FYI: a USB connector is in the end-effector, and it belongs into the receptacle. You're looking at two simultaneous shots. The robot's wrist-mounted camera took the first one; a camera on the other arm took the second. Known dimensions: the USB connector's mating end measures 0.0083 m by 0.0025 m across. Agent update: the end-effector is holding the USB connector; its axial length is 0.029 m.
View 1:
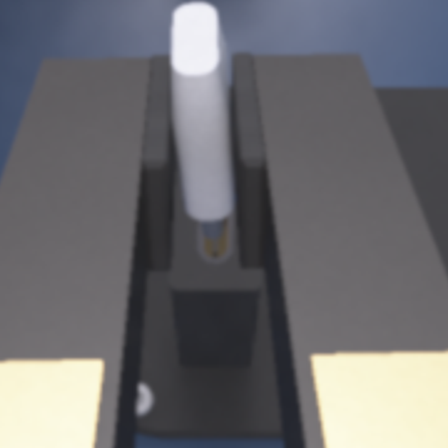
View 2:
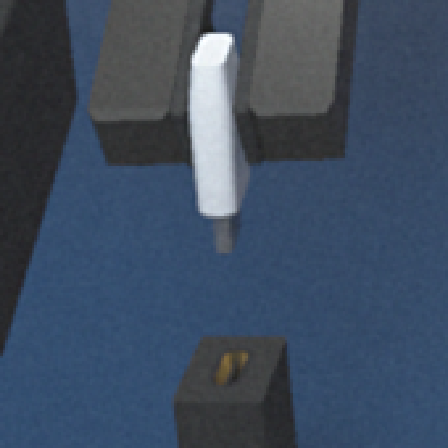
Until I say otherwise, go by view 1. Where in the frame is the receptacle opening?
(215, 228)
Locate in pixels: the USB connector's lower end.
(213, 210)
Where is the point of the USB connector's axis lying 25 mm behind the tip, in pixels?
(197, 66)
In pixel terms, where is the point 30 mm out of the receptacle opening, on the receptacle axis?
(214, 108)
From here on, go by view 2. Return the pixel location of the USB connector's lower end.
(229, 238)
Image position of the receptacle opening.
(230, 367)
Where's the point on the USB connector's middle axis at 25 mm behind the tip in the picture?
(214, 75)
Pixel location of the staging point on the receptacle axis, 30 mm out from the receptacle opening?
(207, 165)
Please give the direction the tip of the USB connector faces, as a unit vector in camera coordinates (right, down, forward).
[0.02, 0.89, 0.46]
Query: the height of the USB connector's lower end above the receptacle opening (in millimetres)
16.7 mm
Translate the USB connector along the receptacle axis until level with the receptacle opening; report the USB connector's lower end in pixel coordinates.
(241, 346)
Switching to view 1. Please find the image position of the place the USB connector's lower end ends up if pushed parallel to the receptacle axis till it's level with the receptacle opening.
(213, 266)
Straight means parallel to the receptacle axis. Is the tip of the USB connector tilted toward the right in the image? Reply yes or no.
yes
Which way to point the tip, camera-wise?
Away from the camera.
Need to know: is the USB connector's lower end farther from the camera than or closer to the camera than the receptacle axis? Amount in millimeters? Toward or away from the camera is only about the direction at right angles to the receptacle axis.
Closer, 5.8 mm
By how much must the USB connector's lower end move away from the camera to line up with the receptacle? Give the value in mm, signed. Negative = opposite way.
5.8
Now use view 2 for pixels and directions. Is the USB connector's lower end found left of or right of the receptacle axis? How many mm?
Right, 1.8 mm
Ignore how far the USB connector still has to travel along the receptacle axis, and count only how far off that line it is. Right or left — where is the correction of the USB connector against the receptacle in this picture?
Left
